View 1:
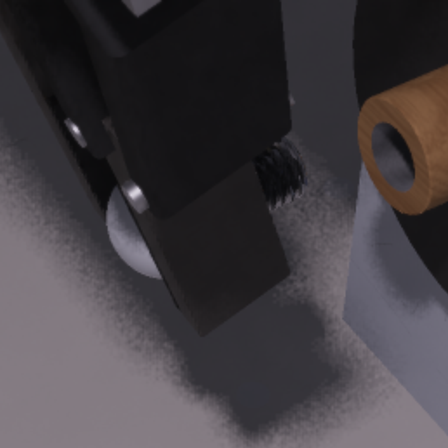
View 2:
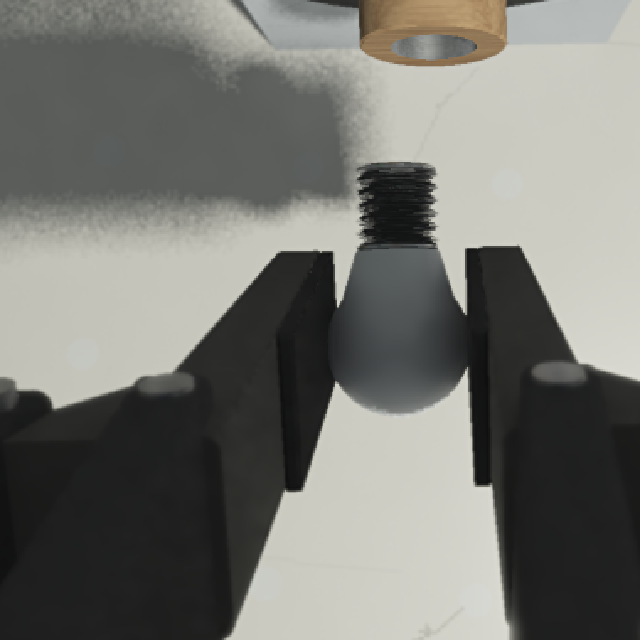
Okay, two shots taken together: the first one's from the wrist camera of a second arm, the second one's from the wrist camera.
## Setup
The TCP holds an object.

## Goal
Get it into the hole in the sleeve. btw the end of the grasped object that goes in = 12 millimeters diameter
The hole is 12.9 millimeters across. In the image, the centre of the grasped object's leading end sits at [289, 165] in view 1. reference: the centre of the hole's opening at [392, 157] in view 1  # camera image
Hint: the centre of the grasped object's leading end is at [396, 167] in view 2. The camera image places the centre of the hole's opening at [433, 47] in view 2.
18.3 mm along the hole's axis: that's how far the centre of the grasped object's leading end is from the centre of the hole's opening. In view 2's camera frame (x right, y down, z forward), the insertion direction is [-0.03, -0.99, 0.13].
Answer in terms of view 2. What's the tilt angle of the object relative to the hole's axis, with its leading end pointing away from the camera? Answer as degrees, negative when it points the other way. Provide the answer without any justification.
0

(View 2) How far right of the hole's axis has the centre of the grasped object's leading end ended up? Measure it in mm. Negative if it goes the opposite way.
-6

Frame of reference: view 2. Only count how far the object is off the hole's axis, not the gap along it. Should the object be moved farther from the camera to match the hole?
Yes

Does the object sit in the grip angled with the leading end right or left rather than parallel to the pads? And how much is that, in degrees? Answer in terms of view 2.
0°

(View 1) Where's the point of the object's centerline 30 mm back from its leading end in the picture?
[140, 230]

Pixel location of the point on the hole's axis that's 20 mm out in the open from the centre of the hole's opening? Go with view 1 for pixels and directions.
[298, 198]

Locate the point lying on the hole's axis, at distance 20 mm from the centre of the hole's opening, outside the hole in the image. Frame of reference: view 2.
[436, 180]

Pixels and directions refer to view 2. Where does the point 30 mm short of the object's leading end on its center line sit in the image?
[399, 380]

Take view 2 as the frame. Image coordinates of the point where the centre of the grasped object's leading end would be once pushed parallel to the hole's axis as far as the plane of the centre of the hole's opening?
[394, 44]

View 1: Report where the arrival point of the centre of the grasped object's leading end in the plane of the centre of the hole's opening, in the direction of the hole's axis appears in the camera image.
[375, 128]
